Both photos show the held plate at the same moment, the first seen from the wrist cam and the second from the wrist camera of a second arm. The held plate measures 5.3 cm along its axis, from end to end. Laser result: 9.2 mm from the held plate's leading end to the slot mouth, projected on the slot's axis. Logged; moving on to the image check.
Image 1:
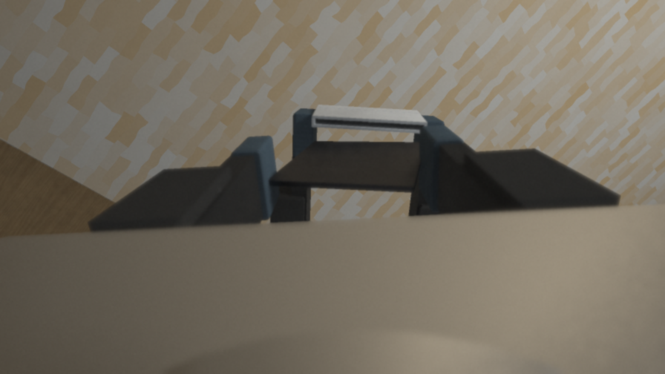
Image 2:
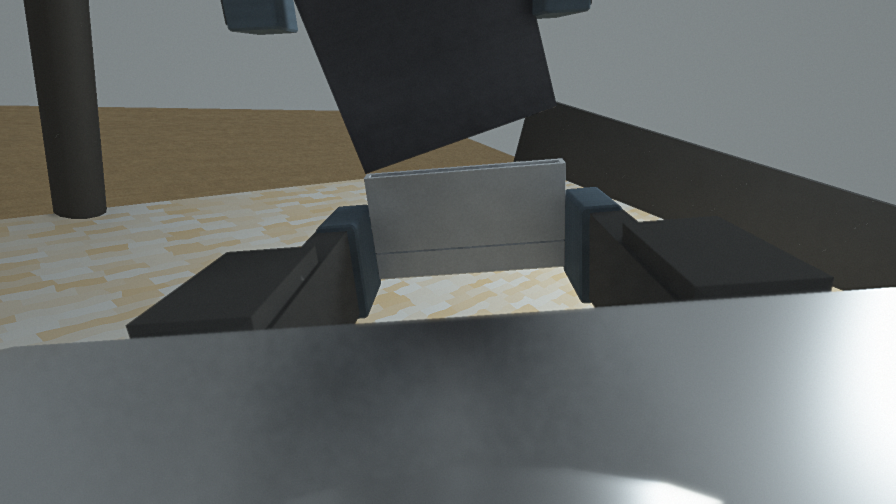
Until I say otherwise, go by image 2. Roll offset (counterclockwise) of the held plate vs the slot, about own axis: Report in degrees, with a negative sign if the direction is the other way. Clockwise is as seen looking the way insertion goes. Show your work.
Across its leading end, its midline runs from (365, 173) to (555, 106)
Matched to the slot, that would run from (367, 170) to (558, 107)
So it's rolled about 7° counterclockwise
Answer: 7

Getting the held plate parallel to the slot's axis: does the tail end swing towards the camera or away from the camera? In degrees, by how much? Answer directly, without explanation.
1° away

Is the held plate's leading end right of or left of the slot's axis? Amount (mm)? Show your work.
Leading end at (460, 139), slot at (463, 168)
Gap along the axis ≈ 9.2 mm
Pushed straight in, it lands at (462, 174)
Its miss has a component of 1.3 px left
Scale that way ≈ 3.7 px/mm
Offset = 1.3 / 3.7 = 0.4 mm
Answer: 0.4 mm left

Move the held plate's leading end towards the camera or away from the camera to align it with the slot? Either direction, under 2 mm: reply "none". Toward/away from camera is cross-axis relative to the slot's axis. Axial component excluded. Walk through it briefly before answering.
Image 2: leading end at (460, 139), slot at (463, 168)
Image 1: leading end at (367, 143), slot at (369, 124)
Let g be the gap along the axis, d the offset away from image 2's camera, and s the offset to the right in image 2
s ≈ -0.3 mm
In image 2 it looks 7.3 mm out along the axis: 0.97 g + 0.24 d = 7.3
In image 1 it looks 8.5 mm out along the axis: 0.22 g - 0.95 d + 0.22 s = 8.5
Solving: g = 9.2 mm, d = -6.9 mm
Answer: away

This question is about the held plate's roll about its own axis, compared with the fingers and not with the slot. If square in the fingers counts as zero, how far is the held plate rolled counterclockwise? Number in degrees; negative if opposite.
0
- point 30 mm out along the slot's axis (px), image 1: (371, 141)
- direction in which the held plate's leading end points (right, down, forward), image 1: [0.28, -0.38, 0.88]
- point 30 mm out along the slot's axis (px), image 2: (454, 51)
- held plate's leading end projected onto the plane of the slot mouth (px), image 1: (367, 138)

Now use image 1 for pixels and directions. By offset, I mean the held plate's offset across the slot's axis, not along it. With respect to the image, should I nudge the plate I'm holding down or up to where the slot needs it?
up
